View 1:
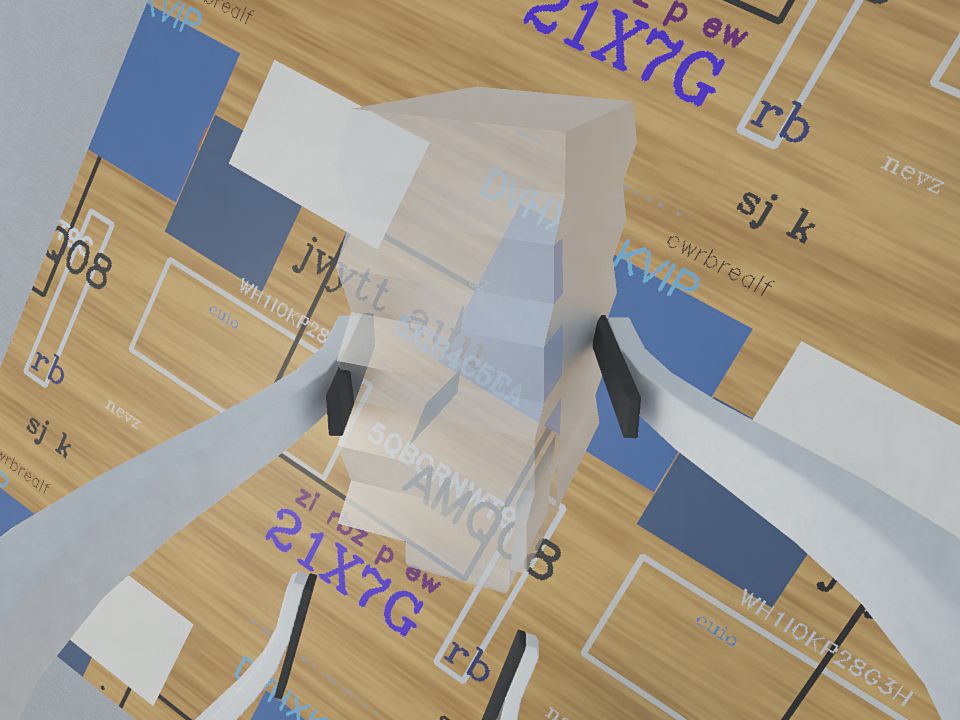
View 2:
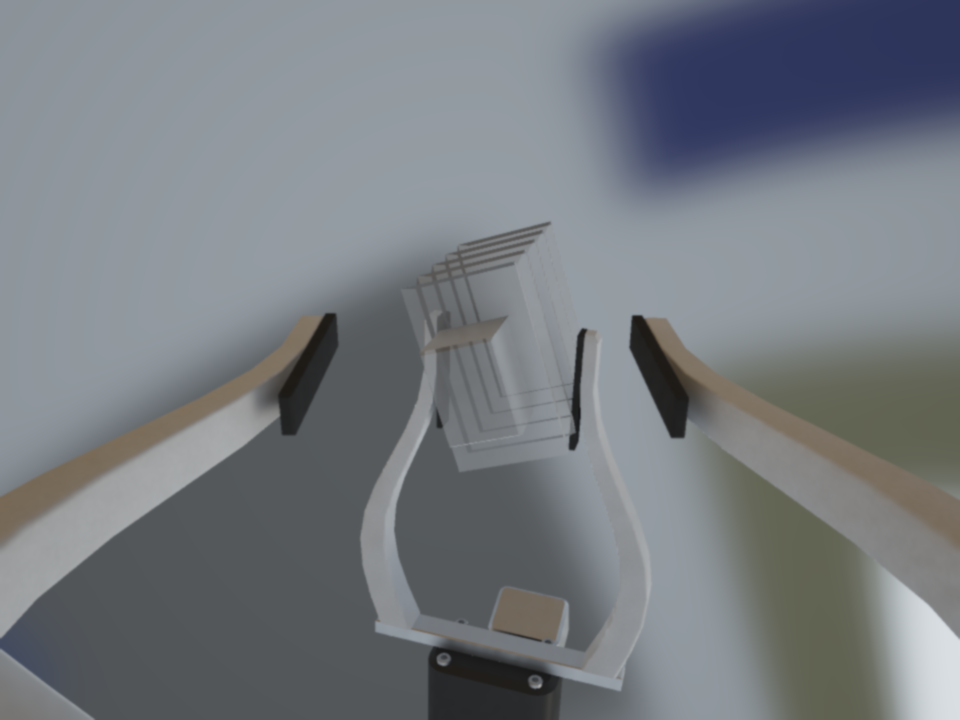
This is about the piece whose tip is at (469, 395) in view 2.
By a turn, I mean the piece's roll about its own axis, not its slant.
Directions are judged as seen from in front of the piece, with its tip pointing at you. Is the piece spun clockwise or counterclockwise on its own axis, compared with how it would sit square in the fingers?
Counterclockwise
